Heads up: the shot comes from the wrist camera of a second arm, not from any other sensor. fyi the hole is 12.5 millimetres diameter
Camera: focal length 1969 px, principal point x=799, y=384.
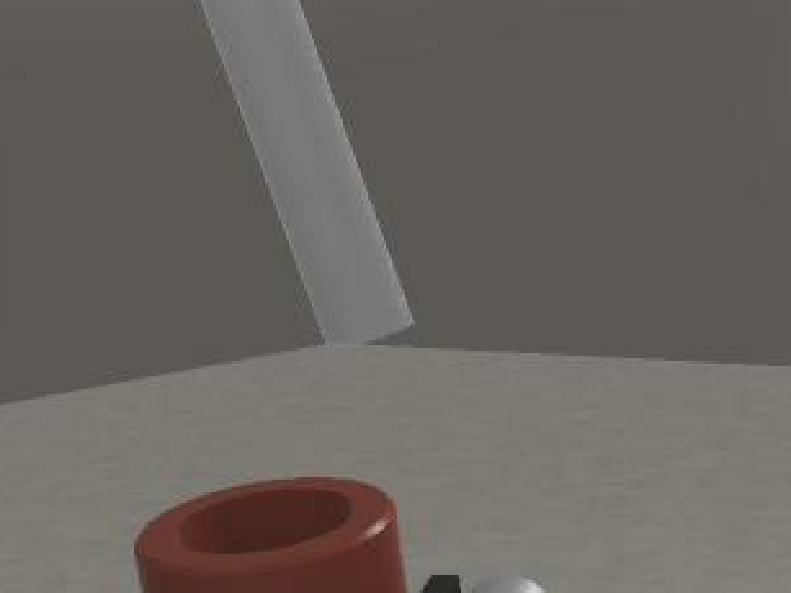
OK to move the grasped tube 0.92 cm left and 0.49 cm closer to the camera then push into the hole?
No. Tilt the grasped tube's back end 11° right and 10° closer to the camera, pivoting on its leading end. Then make that move, and guide it straight in.
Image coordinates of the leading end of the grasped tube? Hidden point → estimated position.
x=371, y=336
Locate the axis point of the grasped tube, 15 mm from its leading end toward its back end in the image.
x=299, y=138
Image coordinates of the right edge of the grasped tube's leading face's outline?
x=413, y=322
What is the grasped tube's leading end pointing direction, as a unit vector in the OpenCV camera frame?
[0.30, 0.94, 0.19]
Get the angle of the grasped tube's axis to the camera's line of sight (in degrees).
84
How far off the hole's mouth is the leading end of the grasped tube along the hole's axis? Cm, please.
1.09 cm
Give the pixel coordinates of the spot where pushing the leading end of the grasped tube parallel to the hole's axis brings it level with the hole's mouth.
x=390, y=477
